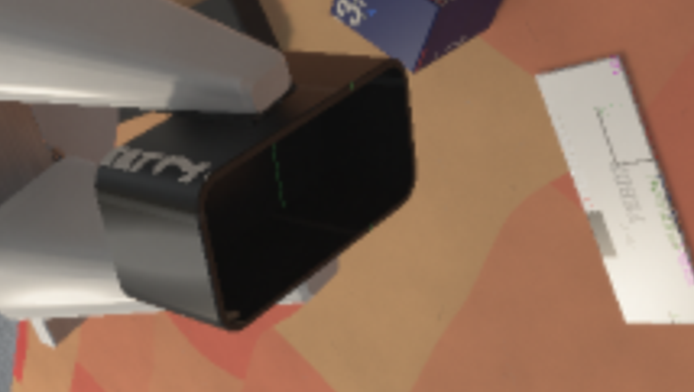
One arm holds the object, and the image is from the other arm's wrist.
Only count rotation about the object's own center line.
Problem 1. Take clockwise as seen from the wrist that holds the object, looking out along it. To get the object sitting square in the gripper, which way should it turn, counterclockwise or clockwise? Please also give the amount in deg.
Clockwise, 8 deg

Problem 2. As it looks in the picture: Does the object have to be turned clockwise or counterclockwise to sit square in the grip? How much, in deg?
Counterclockwise, 8 deg

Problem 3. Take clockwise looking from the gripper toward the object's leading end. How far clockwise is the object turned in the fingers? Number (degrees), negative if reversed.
-8
